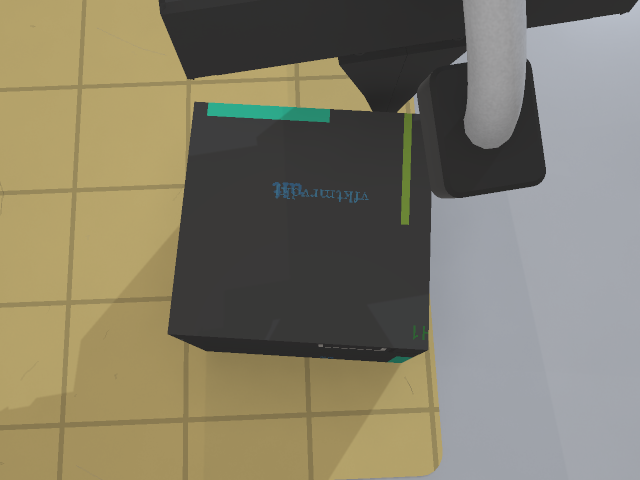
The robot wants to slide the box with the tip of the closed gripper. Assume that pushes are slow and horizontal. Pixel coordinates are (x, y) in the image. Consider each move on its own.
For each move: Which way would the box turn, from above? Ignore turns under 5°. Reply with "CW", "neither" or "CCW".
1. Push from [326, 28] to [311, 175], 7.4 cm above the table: neither
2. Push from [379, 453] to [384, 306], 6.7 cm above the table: CCW
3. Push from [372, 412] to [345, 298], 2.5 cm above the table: CCW
